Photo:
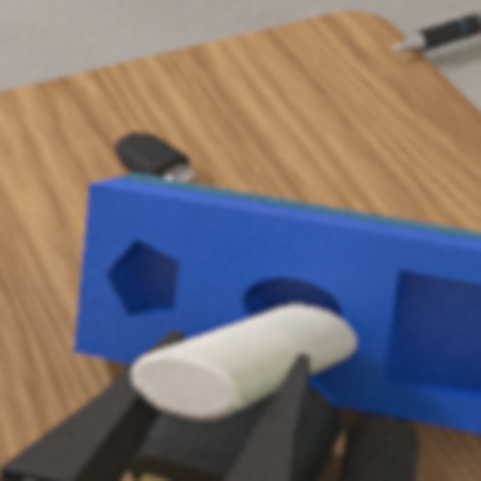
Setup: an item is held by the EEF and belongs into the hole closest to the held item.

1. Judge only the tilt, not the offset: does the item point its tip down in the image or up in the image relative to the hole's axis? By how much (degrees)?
1 degree down
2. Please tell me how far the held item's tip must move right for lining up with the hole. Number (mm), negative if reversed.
-6
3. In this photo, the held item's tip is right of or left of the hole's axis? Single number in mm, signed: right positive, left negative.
6
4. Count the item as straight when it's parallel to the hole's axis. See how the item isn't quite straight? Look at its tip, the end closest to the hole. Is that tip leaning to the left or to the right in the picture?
Right
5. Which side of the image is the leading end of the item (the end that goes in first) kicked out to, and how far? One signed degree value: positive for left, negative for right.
-8°
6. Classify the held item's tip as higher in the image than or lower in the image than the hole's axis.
lower
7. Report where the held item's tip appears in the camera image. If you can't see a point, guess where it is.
(311, 333)
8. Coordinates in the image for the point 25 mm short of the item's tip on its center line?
(267, 351)
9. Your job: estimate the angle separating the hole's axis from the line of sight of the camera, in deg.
18
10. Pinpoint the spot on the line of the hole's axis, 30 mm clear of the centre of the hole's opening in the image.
(254, 331)
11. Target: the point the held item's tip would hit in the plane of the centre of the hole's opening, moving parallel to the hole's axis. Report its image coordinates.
(314, 330)
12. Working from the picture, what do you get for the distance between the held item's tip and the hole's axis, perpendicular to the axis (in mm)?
8
